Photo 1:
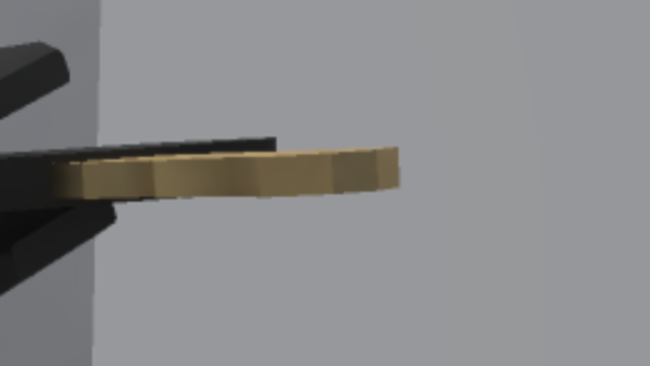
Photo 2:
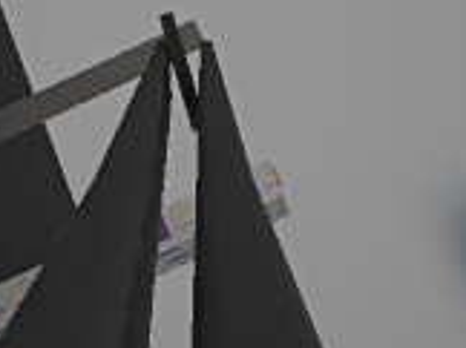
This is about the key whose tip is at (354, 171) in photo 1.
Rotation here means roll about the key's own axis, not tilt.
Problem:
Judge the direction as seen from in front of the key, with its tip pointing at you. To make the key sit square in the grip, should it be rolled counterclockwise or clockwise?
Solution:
counterclockwise
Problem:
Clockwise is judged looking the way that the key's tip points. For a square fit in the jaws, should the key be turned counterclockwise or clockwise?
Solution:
clockwise
